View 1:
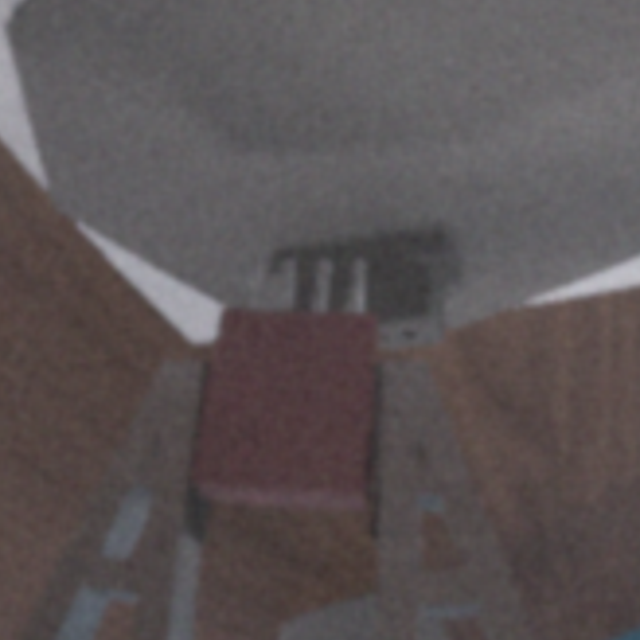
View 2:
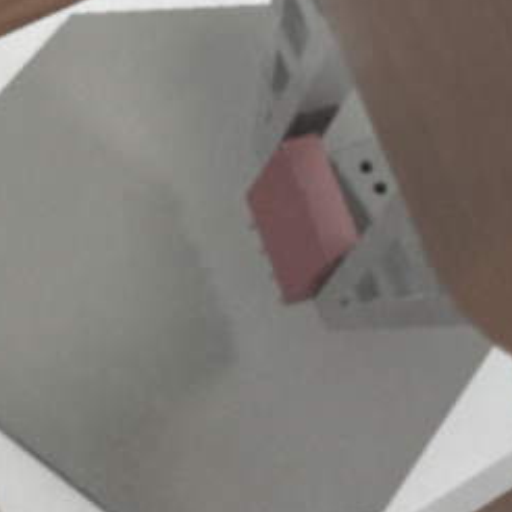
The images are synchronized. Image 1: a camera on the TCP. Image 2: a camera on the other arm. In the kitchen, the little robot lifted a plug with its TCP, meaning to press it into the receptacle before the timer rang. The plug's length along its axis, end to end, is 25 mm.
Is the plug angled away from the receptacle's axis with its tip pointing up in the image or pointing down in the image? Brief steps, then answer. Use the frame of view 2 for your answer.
Tip at (267, 263)
20 mm back along its center line: (311, 210)
If it were straight, that would be at (309, 203)
The difference has a component of 6.4 px down in the image
At about 7.97 px/mm, that's 6.4 / 7.97 = 0.8 mm
Its tail end leans asin(0.8 / 20) = 2° that way, so its tip points up in the image
Final answer: Up
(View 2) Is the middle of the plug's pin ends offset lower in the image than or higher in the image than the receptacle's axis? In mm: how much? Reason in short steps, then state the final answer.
Tip at (267, 263), receptacle at (387, 199)
Gap along the axis ≈ 0.4 mm
Pushed straight in, it lands at (266, 264)
Its miss has a component of 74.3 px down in the image
Scale that way ≈ 7.14 px/mm
Offset = 74.3 / 7.14 = 10.4 mm
Final answer: 10.4 mm lower
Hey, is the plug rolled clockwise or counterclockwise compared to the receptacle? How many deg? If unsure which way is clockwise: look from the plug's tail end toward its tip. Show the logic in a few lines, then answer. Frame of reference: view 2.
Across its tip, its midline runs from (251, 221) to (283, 305)
Matched to the receptacle, that would run from (244, 224) to (291, 302)
So it's rolled about 11° clockwise
Final answer: 11 degrees clockwise
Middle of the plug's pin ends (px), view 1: (307, 262)
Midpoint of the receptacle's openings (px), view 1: (366, 340)
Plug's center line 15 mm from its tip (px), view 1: (291, 397)
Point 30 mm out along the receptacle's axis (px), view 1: (360, 586)
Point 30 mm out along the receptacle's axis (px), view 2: (469, 98)
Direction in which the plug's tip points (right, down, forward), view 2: [-0.20, 0.31, 0.93]
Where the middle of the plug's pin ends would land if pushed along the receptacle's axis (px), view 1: (307, 259)
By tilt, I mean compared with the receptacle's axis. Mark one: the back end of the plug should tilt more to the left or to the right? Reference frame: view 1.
right
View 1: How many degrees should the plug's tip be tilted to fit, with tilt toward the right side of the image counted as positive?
-2°
